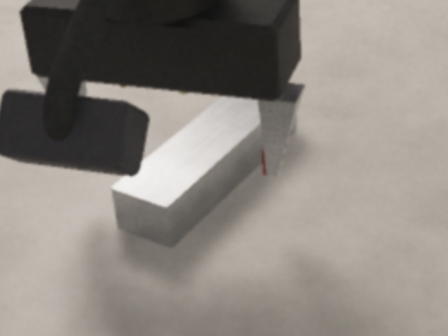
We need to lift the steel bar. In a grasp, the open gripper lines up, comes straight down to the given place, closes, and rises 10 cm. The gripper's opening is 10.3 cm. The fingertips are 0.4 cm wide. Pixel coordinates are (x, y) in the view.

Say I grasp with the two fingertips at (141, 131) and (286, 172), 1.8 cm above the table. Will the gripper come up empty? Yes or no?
No
